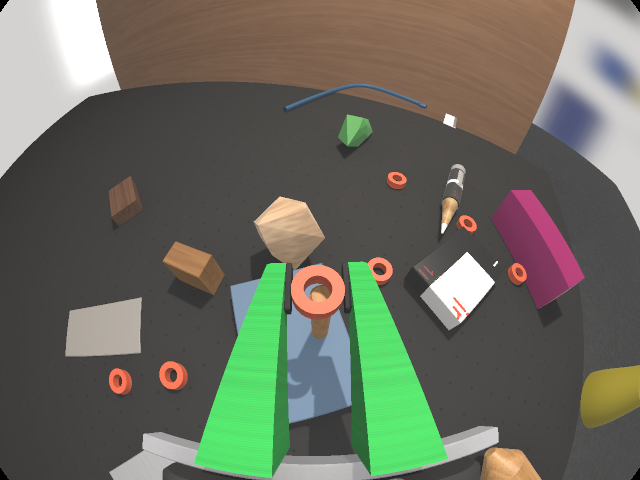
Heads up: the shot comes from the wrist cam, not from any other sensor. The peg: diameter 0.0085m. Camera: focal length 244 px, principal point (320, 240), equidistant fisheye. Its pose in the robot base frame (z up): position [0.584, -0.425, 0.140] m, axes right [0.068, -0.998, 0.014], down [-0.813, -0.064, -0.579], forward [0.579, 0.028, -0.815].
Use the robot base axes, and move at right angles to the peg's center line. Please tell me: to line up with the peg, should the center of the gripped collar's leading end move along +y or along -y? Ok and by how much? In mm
1.6 mm -y

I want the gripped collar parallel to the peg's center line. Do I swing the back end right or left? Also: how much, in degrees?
2° left

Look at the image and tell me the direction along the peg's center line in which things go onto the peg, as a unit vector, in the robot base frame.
[0.00, 0.00, -1.00]

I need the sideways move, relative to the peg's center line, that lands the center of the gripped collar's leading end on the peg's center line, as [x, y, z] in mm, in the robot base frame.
[0.5, -1.6, 0.0]

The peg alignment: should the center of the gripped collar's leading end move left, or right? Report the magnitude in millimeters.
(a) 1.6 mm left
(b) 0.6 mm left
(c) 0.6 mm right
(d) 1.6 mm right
d

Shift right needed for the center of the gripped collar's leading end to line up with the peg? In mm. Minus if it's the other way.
1.6

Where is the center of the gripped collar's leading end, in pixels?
(317, 295)

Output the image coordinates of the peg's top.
(321, 295)

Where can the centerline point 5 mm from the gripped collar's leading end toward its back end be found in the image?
(317, 289)

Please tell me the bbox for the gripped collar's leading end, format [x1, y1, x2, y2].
[291, 273, 342, 319]

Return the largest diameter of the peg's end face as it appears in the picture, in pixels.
20

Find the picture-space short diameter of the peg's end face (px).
19

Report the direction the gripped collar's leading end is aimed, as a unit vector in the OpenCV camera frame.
[-0.05, 0.58, 0.81]

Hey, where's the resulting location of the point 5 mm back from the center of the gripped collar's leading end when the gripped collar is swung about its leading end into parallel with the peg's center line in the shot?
(317, 289)

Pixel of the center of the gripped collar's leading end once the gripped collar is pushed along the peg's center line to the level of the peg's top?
(317, 296)

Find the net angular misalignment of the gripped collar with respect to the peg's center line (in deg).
2
